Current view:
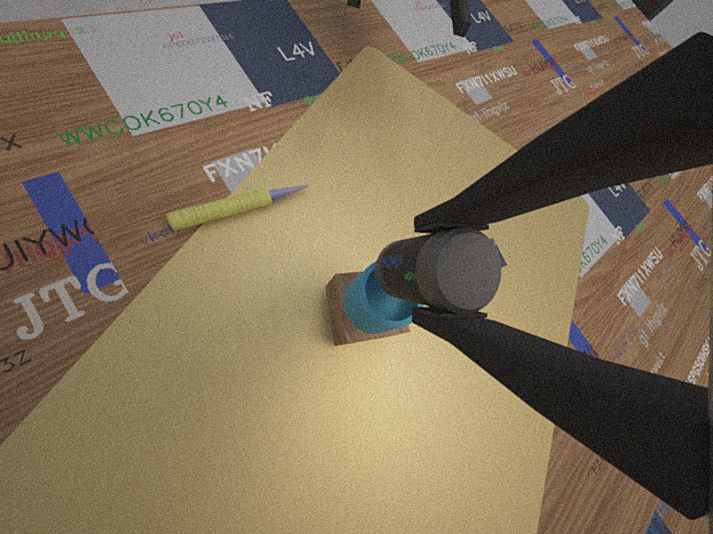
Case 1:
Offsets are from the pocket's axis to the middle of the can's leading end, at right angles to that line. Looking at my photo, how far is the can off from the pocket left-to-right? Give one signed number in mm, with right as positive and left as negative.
+1.3 mm
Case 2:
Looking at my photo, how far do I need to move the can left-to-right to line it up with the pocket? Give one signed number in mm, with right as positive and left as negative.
-1.3 mm
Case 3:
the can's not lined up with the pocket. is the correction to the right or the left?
to the left
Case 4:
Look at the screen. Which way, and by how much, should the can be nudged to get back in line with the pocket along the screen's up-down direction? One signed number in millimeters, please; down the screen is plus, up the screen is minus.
+10.2 mm
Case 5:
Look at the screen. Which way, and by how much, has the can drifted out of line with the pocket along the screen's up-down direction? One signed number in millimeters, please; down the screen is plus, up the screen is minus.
-10.2 mm
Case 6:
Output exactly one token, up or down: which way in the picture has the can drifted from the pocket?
up
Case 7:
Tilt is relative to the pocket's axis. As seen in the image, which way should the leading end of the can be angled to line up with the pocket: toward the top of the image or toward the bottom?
bottom
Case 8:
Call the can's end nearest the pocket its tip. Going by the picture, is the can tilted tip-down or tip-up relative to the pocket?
tip-up
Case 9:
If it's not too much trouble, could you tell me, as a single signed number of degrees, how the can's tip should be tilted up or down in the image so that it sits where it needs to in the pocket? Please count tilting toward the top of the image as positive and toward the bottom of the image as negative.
-18°
